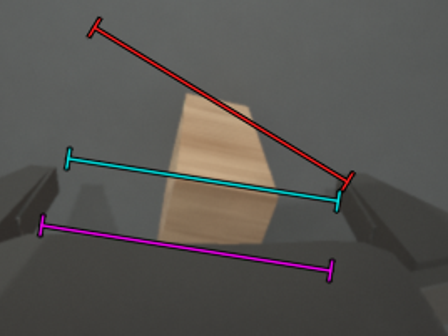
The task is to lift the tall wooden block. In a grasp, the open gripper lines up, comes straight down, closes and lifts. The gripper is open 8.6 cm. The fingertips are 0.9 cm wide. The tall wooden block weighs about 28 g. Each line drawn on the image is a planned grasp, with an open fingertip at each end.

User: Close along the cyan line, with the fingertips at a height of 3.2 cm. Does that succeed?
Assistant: Yes
